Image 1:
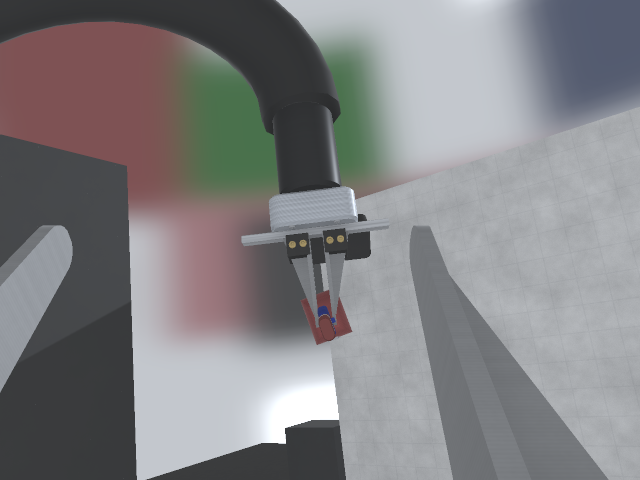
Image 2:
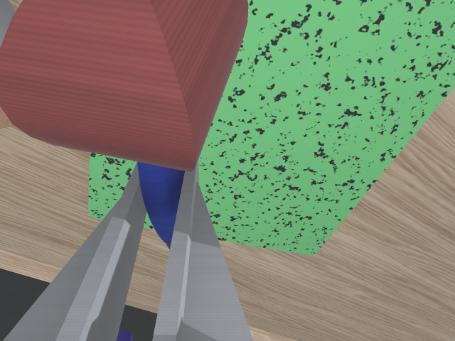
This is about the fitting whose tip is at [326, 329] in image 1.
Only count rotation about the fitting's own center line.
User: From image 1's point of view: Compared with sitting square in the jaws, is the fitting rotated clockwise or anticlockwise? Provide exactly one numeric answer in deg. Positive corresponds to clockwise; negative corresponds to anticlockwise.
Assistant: -13.5
